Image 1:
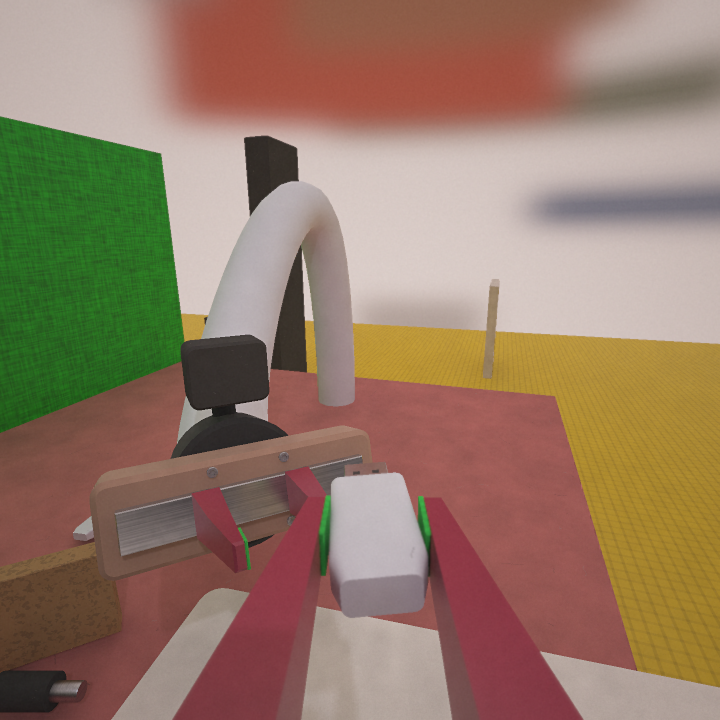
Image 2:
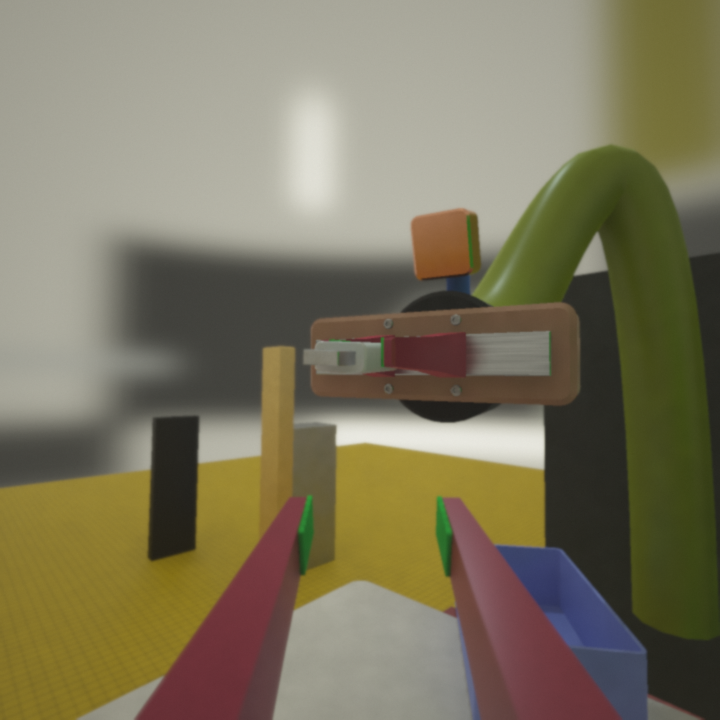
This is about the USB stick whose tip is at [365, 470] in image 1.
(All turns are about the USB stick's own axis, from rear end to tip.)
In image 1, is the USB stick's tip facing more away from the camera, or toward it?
away
